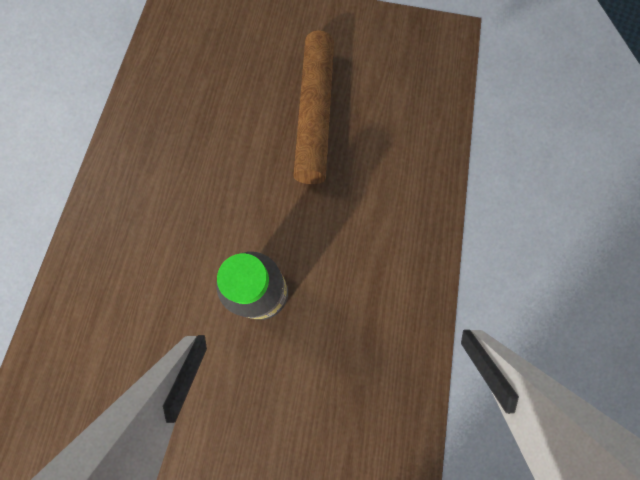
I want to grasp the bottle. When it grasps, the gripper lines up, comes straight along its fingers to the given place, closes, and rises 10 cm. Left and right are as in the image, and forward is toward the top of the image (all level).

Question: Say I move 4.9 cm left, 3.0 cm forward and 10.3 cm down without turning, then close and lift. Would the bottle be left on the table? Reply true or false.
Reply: false
